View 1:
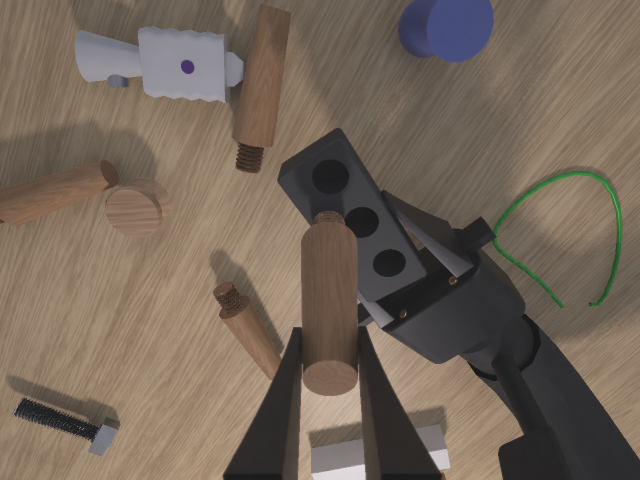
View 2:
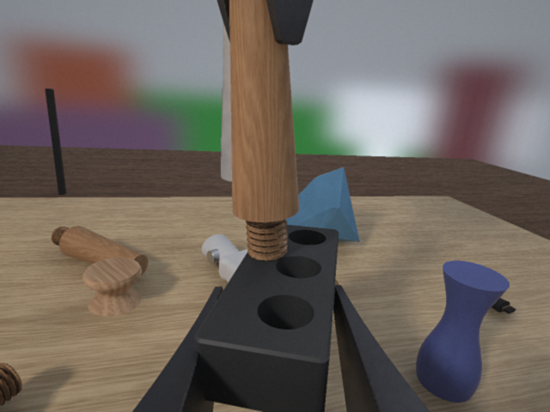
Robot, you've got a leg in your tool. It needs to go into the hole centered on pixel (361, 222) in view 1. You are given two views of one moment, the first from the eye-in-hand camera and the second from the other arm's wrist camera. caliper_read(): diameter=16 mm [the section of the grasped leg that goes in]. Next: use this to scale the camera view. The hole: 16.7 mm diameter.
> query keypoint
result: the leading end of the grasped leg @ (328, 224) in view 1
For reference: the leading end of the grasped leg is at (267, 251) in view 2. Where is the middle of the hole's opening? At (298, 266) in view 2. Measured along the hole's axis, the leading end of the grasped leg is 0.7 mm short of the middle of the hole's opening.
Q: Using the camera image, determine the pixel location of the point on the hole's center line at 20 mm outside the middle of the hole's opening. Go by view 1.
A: (365, 243)

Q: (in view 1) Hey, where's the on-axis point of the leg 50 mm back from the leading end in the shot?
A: (329, 293)

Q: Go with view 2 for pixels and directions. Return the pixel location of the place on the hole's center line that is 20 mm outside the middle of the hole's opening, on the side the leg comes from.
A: (301, 215)

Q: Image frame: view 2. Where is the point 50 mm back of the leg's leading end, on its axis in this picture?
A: (262, 122)

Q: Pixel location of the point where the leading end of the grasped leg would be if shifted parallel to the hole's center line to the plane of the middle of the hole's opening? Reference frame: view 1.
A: (328, 223)

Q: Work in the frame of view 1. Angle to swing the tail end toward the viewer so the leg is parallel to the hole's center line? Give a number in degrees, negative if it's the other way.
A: +4

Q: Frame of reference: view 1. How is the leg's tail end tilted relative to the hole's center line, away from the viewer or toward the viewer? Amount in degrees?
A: away, 4°

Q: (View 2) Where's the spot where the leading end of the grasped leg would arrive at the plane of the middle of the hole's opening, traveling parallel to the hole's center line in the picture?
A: (267, 252)

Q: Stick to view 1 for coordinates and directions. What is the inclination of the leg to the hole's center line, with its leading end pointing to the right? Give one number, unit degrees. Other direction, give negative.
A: +1
